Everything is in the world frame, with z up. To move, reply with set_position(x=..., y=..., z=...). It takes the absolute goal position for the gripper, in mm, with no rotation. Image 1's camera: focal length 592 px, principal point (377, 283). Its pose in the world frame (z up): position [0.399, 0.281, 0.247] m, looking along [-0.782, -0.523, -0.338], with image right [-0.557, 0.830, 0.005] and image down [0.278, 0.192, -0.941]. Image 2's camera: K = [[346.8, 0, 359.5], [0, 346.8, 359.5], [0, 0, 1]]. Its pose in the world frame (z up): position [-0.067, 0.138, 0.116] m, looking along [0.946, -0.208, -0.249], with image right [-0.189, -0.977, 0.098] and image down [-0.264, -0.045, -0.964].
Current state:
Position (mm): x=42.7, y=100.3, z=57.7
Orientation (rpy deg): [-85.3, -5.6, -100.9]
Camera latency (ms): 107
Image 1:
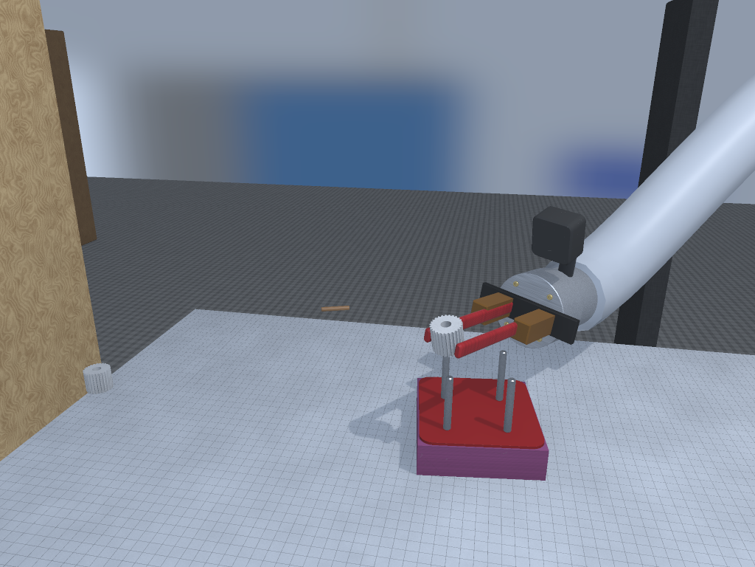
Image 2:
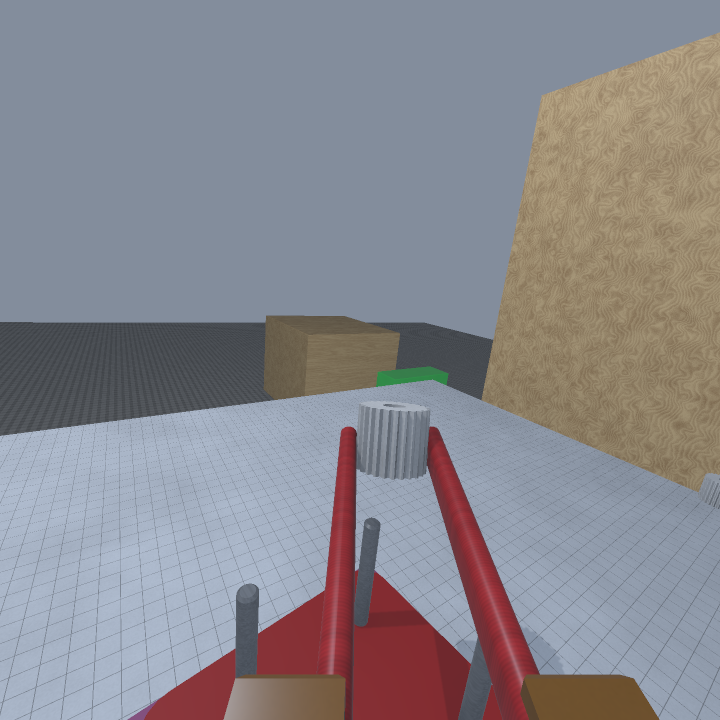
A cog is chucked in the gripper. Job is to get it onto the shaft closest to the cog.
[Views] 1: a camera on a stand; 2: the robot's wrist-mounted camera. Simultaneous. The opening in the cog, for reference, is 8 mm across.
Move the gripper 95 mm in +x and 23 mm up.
set_position(x=137.7, y=100.3, z=80.7)
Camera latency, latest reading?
107 ms
